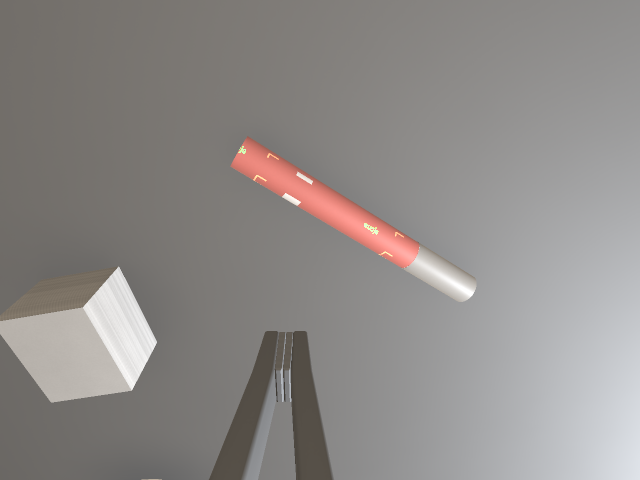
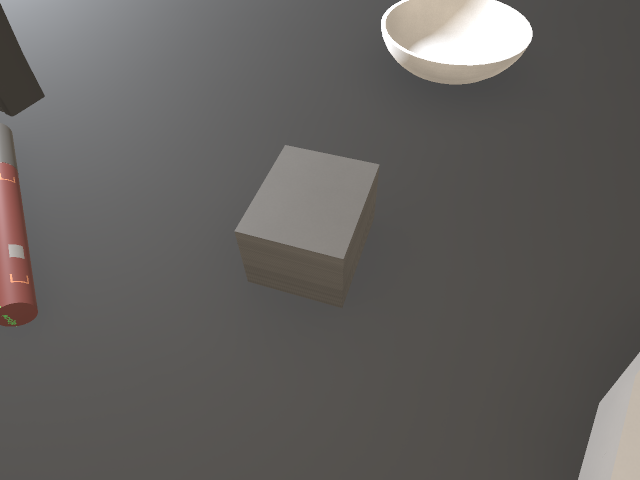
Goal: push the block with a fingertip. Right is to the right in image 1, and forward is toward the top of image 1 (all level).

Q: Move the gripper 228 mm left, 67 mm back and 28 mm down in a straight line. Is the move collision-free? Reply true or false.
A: true
